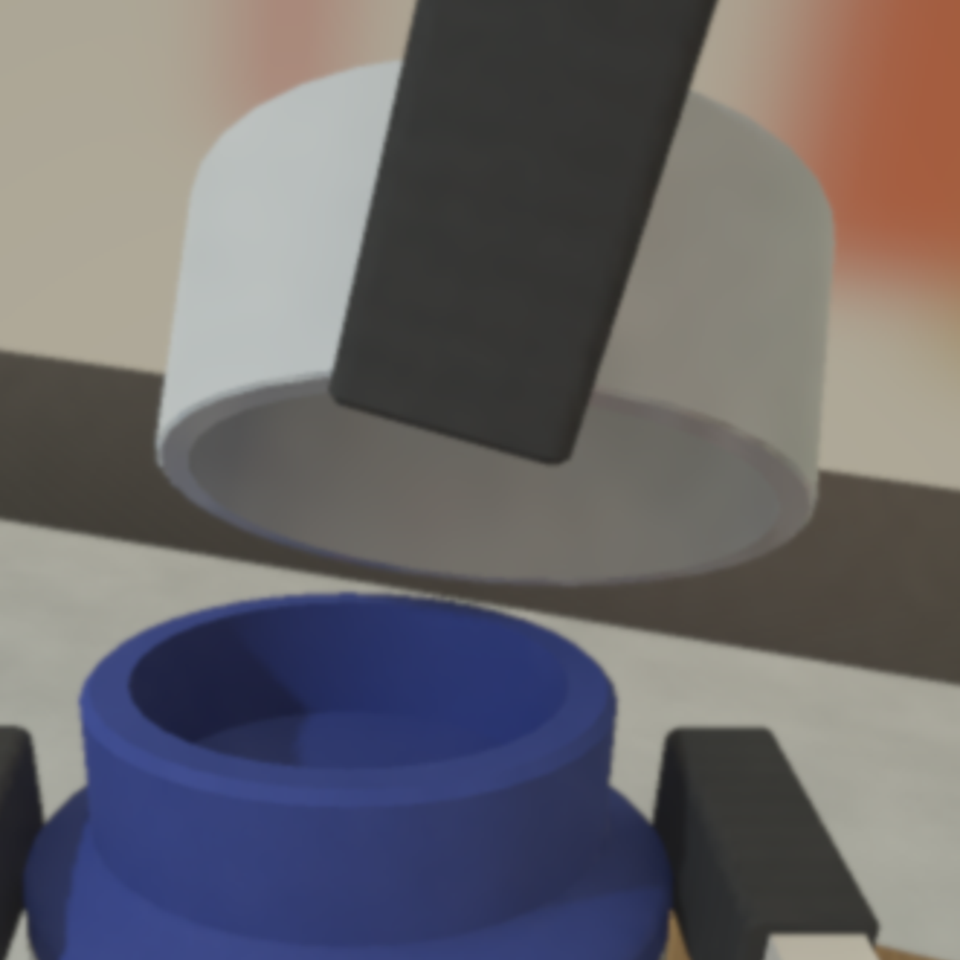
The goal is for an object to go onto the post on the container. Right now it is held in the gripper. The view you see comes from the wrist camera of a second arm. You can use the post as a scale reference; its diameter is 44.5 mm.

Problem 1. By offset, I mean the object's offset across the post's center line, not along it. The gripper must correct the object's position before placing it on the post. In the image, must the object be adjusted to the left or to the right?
To the left

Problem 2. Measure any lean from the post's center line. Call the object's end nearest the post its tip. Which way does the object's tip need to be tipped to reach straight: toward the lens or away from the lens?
Away from the lens, by 31.5°.

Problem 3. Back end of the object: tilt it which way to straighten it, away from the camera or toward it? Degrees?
Toward the camera, 31.5°

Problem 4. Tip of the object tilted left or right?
Left

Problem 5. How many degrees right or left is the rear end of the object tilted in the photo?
5.0° right.
